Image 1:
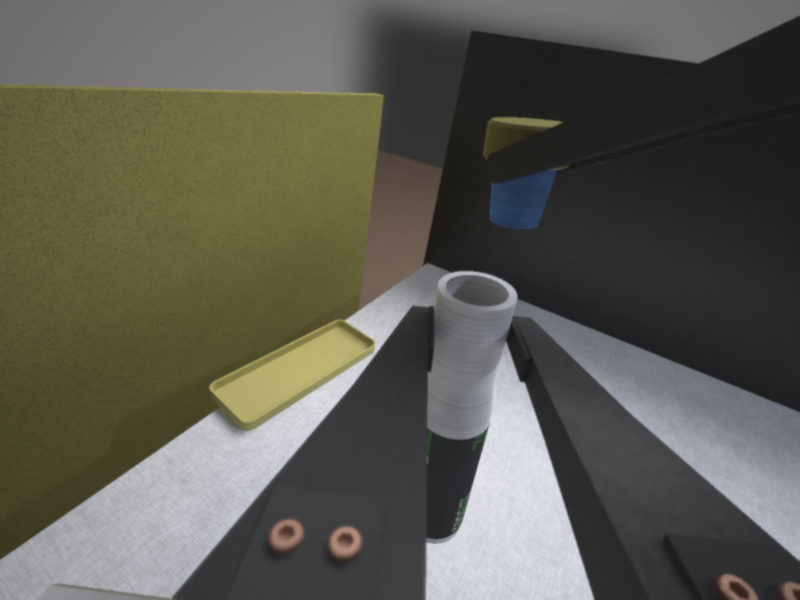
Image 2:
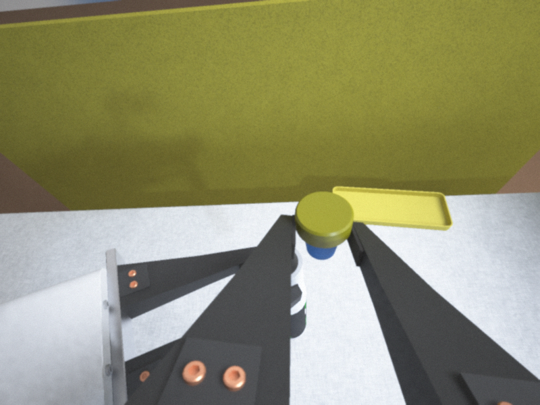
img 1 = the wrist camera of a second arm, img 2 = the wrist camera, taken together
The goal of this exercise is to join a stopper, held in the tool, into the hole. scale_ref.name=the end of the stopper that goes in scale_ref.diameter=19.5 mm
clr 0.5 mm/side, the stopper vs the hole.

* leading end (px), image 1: (513, 221)
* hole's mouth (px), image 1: (477, 289)
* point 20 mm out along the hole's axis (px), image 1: (488, 231)
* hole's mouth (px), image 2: (281, 261)
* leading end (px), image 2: (320, 247)
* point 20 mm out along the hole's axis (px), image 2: (279, 244)
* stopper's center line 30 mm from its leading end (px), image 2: (323, 212)
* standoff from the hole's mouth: 17.2 mm
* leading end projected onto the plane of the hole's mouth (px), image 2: (319, 261)
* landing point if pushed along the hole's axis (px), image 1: (502, 265)
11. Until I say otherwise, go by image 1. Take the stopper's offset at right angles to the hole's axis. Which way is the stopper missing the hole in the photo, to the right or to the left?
It's missing it to the right.
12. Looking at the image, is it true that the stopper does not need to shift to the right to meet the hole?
Yes
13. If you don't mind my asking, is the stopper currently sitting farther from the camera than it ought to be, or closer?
farther
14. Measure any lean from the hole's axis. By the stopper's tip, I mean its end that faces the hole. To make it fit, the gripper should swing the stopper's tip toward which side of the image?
Left
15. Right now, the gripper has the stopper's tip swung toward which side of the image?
Right
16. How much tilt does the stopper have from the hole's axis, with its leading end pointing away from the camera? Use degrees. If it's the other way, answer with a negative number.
-1
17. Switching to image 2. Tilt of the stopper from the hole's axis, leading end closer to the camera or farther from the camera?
closer
